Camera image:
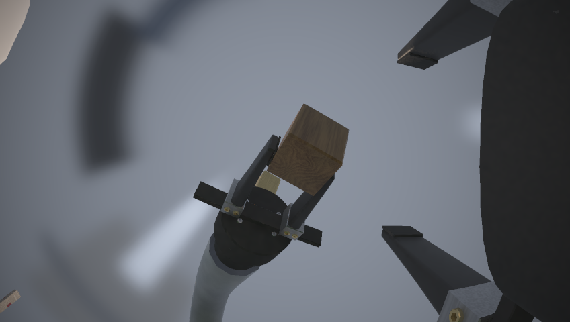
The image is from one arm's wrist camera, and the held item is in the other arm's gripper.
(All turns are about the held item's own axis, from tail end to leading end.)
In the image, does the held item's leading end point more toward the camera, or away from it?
toward

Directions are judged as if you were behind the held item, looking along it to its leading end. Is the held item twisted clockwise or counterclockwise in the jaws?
counterclockwise

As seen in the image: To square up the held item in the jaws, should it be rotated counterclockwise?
yes
